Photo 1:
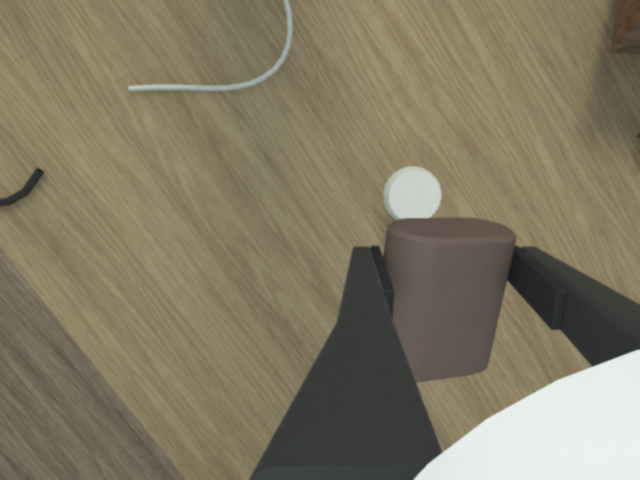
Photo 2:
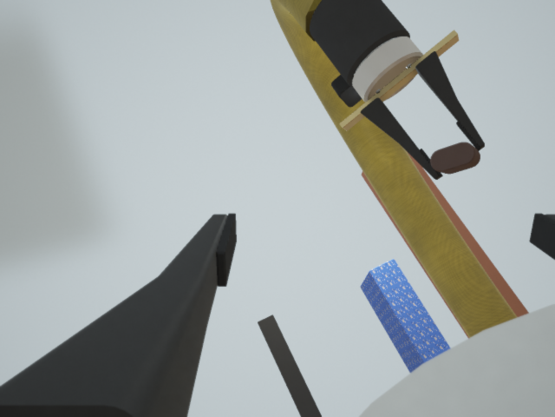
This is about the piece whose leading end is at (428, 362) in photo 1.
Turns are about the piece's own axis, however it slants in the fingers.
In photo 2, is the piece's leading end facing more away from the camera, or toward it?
Toward
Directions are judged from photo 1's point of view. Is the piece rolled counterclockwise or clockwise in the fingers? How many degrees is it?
20° counterclockwise
